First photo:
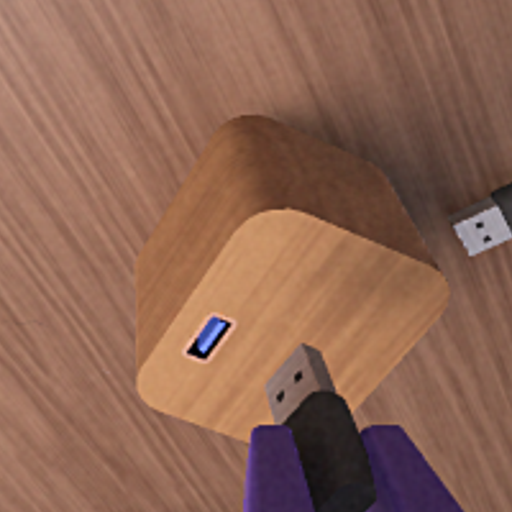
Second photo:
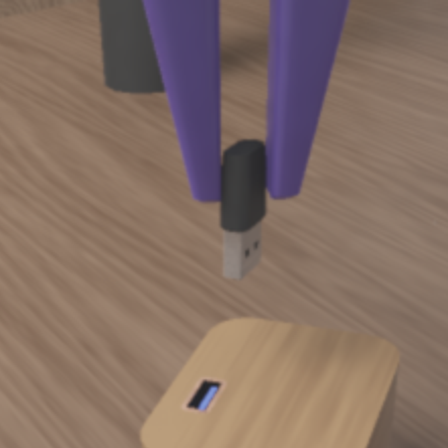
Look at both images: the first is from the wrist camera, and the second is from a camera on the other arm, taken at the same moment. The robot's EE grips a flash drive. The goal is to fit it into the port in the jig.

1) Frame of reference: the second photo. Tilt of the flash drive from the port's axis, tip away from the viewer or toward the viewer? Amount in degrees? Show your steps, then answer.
Tip at [242, 269]
20 mm back along its center line: [243, 188]
If it were straight, that would be at [241, 190]
The difference has a component of 2.3 px away from the viewer
At about 1.74 px/mm, that's 2.3 / 1.74 = 1.3 mm
Its back end leans asin(1.3 / 20) = 4° that way, so its tip points toward the viewer
Final answer: Toward, 4°
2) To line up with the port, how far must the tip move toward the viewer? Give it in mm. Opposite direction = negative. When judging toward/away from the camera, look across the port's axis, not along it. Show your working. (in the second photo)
The second photo: tip at [242, 269], port at [204, 395]
The first photo: tip at [291, 368], port at [208, 338]
Let g be the gap along the axis, d the offset away from the second photo's camera, and s the offset to the right in the second photo
s ≈ 10.4 mm
In the second photo it looks 29.7 mm out along the axis: 0.82 g + 0.57 d - 0.02 s = 29.7
In the first photo it looks 6.7 mm out along the axis: 0.71 g - 0.69 d + 0.17 s = 6.7
Solving: g = 24.2 mm, d = 17.7 mm
Final answer: 17.7
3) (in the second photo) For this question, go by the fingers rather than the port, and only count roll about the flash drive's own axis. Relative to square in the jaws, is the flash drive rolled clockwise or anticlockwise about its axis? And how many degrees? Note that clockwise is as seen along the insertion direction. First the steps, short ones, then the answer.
Across its tip, its midline runs from [234, 268] to [251, 271]
Square in the fingers, that would run from [233, 270] to [252, 269]
So it's rolled about 30° clockwise
Final answer: Clockwise, 30°
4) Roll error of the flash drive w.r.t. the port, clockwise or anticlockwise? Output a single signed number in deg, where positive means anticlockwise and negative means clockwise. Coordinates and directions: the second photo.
-5
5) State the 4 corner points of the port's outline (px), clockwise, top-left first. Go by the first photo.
[212, 315], [233, 323], [205, 360], [185, 353]
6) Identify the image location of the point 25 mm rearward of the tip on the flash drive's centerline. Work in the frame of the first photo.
[331, 487]
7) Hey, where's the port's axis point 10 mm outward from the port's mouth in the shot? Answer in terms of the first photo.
[213, 373]
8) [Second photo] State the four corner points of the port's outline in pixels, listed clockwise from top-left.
[203, 379], [223, 382], [205, 411], [185, 407]
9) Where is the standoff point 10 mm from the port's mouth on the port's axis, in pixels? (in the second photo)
[202, 360]
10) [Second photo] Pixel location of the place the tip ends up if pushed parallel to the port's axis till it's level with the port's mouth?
[244, 354]
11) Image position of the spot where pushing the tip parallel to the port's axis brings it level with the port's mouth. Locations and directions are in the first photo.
[269, 280]
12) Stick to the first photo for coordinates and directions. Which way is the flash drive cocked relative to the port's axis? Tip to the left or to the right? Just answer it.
Left
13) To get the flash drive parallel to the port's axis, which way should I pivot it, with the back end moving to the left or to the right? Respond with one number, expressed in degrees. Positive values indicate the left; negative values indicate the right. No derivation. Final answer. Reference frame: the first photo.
3
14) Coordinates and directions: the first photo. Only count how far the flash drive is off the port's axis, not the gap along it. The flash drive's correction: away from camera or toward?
Away from the camera.
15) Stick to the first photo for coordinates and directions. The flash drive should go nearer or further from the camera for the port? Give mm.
Further, 13.8 mm.
